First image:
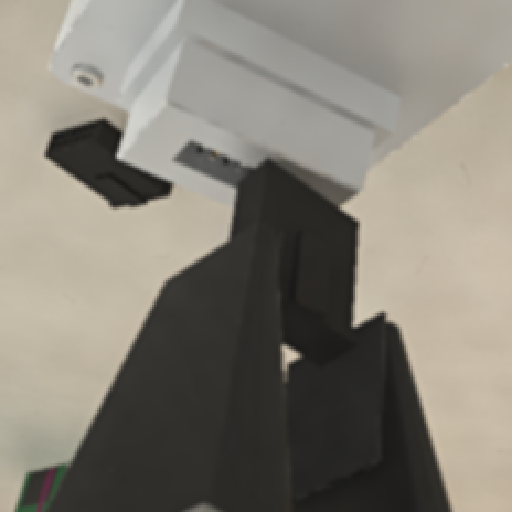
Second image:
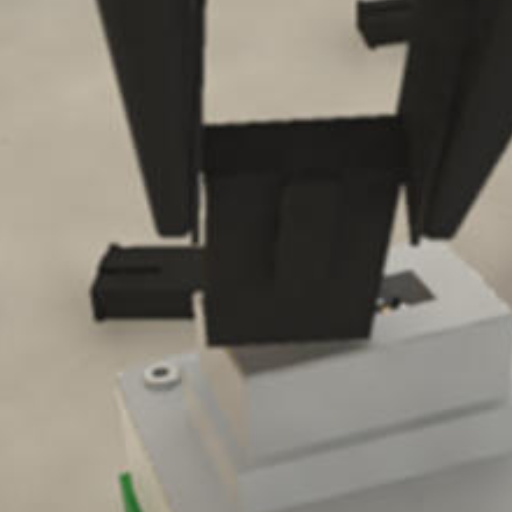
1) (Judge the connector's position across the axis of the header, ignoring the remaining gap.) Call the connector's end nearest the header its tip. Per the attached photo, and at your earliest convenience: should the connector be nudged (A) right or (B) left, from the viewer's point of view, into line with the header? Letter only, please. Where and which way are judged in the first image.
B

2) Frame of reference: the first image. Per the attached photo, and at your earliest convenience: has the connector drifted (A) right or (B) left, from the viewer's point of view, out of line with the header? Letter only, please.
A

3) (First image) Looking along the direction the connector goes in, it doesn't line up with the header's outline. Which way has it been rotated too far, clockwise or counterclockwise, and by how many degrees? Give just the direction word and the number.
clockwise 11.8

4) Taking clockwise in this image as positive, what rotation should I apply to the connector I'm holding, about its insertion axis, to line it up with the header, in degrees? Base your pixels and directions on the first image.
-11.8°

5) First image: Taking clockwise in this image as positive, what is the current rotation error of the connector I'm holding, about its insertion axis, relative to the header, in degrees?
+11.8°

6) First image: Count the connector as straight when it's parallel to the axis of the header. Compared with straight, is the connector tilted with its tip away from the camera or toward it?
It's tilted with its tip away from the camera.

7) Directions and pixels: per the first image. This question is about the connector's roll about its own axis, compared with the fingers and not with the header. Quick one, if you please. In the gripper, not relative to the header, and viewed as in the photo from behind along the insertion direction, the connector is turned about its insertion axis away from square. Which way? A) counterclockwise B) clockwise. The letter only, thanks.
A

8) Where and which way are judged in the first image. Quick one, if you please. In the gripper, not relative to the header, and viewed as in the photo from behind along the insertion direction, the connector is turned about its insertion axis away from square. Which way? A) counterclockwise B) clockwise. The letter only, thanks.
A

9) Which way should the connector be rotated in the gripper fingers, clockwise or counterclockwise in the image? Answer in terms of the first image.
Clockwise

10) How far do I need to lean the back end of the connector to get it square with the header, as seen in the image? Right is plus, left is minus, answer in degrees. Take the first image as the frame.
-4.4°

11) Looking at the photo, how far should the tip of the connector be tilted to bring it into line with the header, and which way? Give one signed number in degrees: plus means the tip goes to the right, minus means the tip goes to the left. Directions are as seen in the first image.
4.4°
